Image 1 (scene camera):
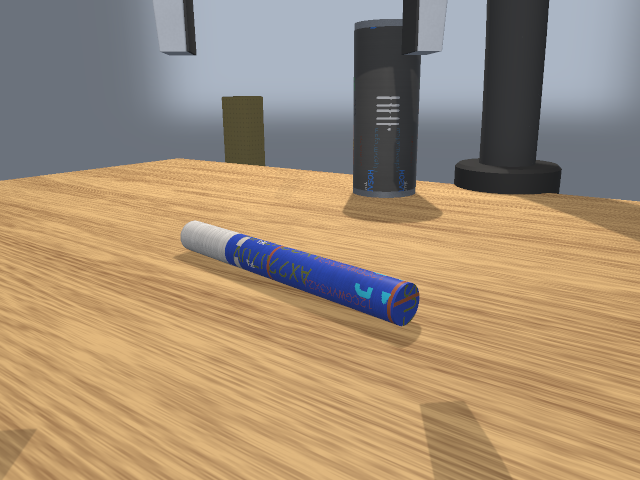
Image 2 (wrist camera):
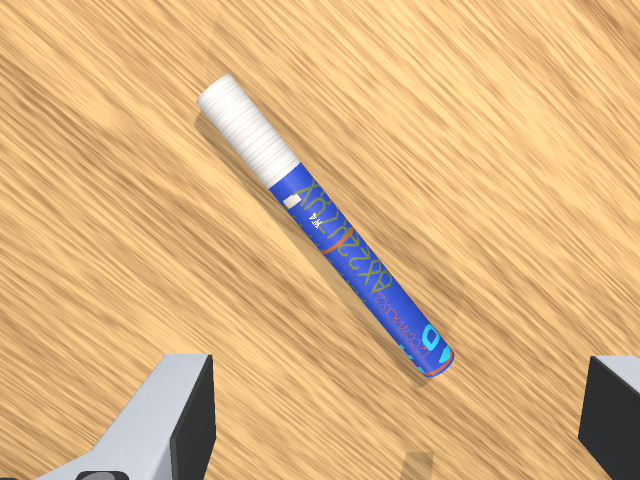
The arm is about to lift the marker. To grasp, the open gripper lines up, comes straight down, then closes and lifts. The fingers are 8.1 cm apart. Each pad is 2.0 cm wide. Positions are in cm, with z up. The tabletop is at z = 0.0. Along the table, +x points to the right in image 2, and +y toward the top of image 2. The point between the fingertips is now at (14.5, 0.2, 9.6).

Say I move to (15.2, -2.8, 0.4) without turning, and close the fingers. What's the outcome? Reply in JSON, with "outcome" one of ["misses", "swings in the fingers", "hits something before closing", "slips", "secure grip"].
{"outcome": "secure grip"}

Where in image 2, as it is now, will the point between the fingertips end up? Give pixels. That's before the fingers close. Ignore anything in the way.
(376, 340)

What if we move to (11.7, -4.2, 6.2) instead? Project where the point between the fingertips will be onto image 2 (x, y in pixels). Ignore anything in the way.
(286, 465)

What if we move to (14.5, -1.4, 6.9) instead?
(381, 397)

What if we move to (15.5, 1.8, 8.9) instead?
(442, 320)

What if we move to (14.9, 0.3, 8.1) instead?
(408, 362)

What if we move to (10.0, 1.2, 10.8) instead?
(175, 387)
